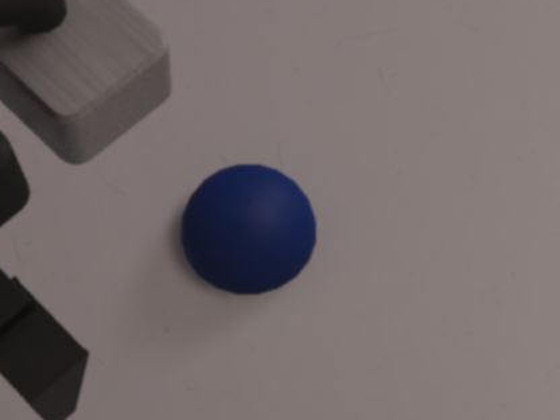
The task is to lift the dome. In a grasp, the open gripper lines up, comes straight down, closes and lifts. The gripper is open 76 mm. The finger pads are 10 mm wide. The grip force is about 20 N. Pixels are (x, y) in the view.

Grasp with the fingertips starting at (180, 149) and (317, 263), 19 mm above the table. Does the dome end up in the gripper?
No.
